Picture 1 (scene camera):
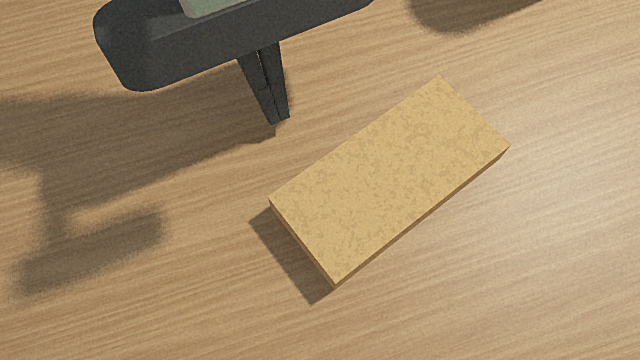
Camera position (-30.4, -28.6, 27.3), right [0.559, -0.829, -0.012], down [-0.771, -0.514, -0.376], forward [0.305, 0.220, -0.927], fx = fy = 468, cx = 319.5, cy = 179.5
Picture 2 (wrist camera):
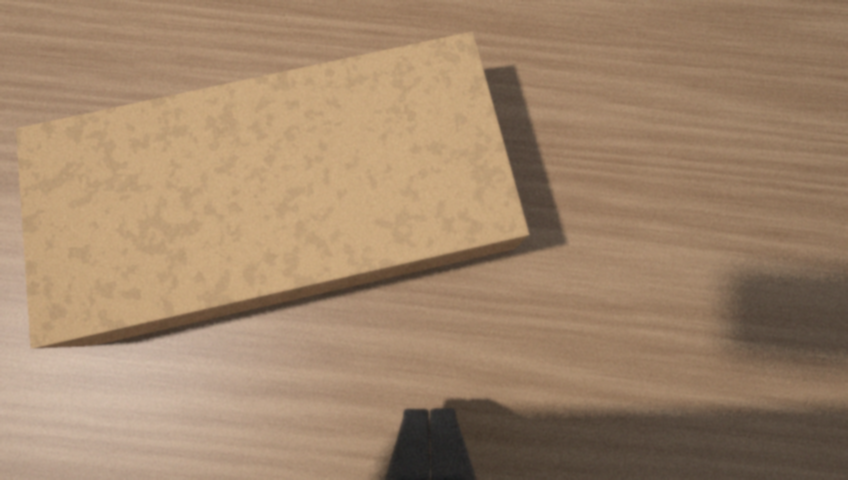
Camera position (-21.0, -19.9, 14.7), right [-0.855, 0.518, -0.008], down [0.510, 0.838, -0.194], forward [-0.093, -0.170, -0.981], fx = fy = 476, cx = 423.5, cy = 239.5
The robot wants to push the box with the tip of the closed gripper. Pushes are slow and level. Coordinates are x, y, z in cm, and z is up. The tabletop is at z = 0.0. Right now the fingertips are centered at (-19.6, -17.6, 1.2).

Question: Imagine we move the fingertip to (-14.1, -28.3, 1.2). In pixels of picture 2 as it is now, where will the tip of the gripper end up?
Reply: (78, 209)

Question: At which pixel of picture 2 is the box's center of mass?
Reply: (277, 191)

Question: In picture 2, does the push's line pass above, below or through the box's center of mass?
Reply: Below it

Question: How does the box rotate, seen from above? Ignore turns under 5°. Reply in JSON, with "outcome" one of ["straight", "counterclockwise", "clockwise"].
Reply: {"outcome": "clockwise"}
